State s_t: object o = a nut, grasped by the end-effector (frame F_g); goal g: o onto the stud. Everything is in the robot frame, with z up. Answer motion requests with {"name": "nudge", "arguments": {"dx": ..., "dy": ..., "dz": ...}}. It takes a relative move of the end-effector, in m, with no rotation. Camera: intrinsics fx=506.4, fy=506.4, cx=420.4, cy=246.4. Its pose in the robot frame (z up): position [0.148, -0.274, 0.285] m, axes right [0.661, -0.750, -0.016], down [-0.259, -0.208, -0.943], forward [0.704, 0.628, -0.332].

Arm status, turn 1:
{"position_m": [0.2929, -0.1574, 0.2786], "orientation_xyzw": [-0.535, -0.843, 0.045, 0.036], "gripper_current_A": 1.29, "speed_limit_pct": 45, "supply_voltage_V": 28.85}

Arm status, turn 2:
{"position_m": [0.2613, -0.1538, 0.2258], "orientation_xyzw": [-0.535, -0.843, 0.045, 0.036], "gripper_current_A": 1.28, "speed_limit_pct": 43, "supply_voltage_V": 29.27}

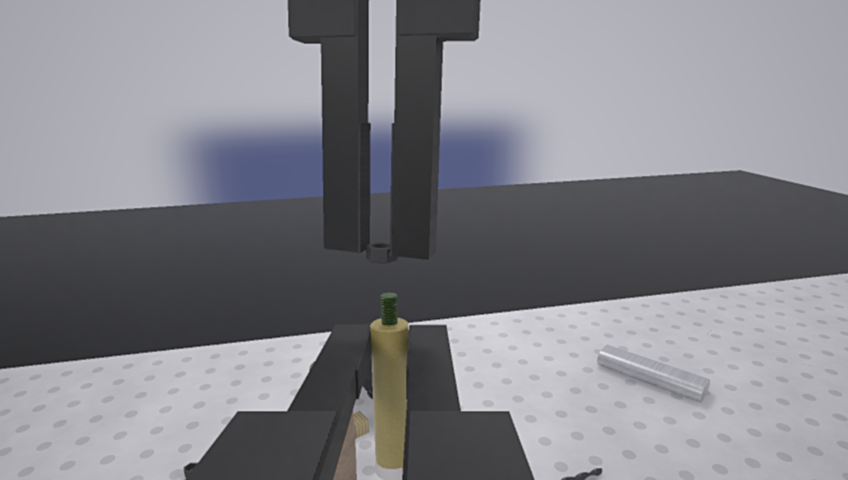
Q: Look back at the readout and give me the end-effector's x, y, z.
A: [0.2613, -0.1538, 0.2258]
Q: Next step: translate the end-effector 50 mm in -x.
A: {"name": "nudge", "arguments": {"dx": -0.0500, "dy": 0.0000, "dz": 0.0000}}
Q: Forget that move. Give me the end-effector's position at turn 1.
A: [0.2929, -0.1574, 0.2786]
